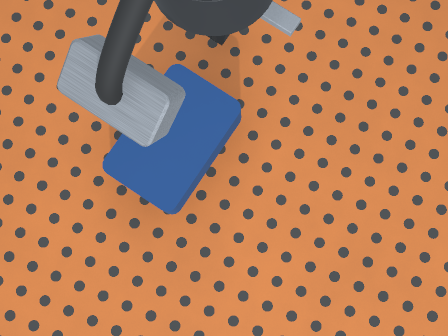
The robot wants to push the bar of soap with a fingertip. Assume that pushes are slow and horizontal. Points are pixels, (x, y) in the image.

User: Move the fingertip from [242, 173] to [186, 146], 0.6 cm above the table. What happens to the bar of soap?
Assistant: It slides along with almost no turn.
